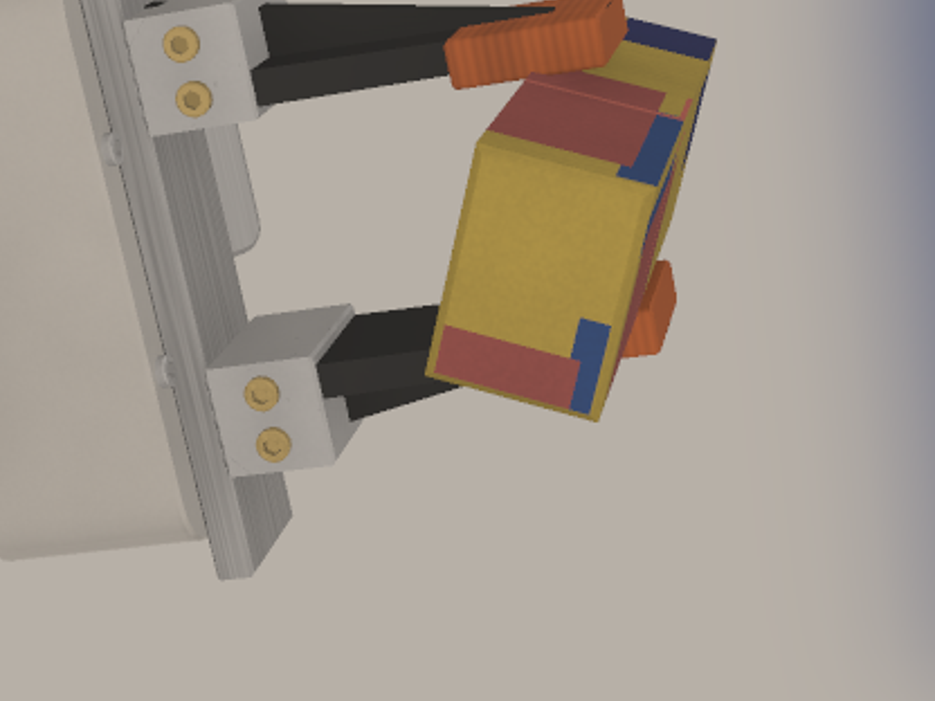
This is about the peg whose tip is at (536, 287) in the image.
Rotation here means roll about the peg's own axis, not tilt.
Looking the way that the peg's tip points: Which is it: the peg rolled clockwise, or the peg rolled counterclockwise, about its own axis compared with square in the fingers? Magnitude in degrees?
Counterclockwise, 24°
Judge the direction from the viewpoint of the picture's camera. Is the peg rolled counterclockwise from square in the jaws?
No
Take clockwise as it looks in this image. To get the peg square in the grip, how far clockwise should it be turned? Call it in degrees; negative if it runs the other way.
-24
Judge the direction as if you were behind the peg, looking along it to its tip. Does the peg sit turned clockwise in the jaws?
No
